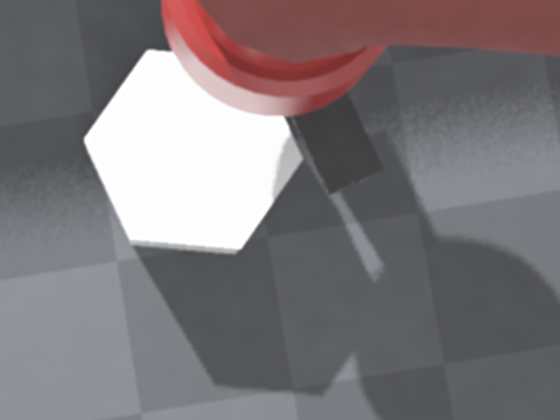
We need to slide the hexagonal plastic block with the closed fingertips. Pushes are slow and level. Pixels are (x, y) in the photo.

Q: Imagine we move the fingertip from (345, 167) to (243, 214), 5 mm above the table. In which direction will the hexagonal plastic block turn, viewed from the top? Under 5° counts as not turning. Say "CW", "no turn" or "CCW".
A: CW
